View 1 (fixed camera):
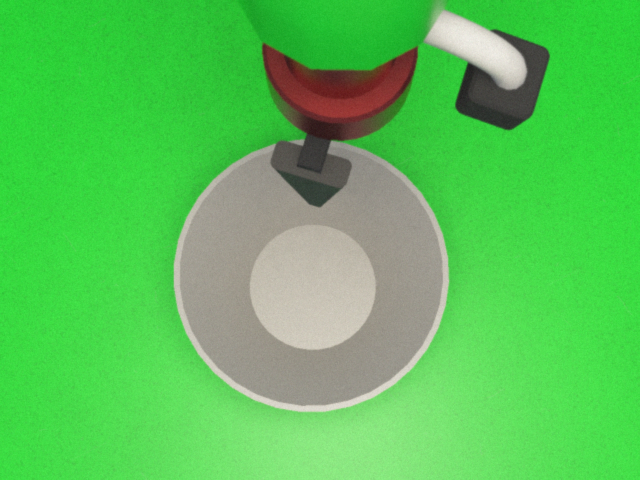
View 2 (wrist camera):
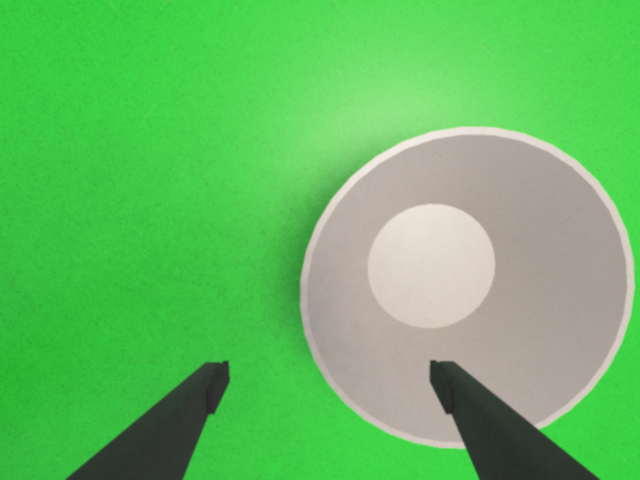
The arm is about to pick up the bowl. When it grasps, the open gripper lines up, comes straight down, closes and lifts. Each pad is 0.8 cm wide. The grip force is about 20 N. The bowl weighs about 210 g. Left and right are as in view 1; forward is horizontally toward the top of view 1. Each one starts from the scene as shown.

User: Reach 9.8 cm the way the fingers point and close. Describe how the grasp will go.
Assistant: It swings in the fingers, since they grip too far from its center of mass.

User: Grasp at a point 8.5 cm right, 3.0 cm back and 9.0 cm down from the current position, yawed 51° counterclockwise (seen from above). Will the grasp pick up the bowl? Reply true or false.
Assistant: false

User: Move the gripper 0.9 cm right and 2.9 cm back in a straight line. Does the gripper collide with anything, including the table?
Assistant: No.
